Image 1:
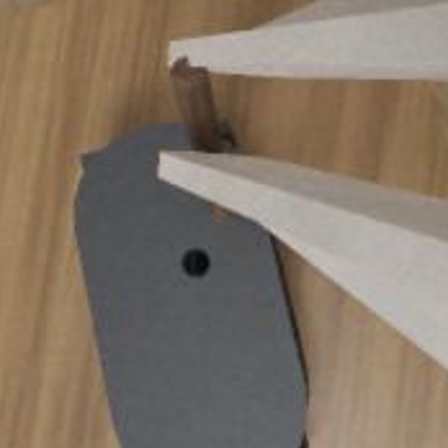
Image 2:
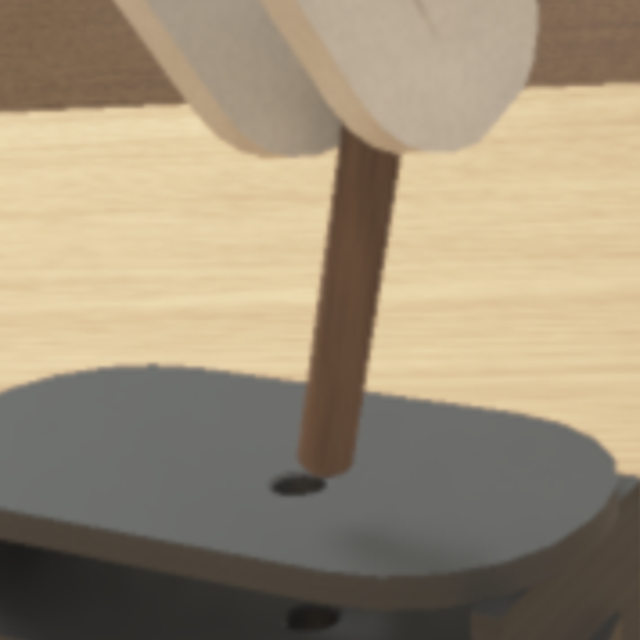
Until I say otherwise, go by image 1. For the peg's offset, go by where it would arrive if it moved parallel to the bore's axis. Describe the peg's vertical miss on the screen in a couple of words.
Too far up
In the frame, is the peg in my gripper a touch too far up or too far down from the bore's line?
up
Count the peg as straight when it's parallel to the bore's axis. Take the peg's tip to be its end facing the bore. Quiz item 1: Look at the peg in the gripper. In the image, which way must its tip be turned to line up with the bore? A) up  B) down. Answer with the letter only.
A
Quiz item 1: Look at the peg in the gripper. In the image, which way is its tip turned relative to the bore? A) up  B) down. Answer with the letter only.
B
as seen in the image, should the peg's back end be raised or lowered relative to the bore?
it should be lowered.
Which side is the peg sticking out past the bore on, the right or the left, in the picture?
right
